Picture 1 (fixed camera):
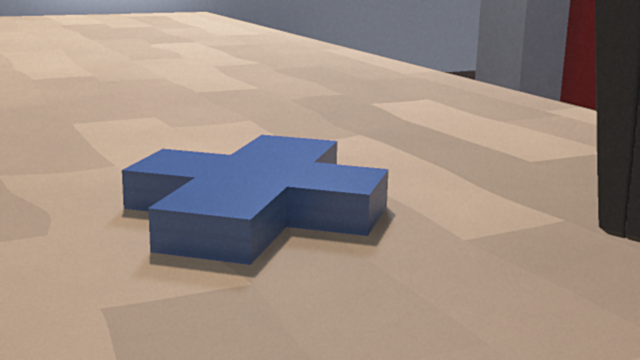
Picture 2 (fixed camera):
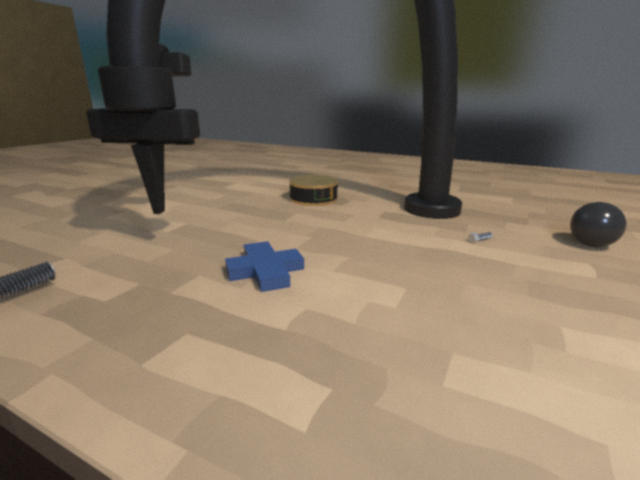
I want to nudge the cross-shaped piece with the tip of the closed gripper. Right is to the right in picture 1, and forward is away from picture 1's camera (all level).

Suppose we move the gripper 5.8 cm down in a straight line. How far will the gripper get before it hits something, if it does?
About 4.1 cm
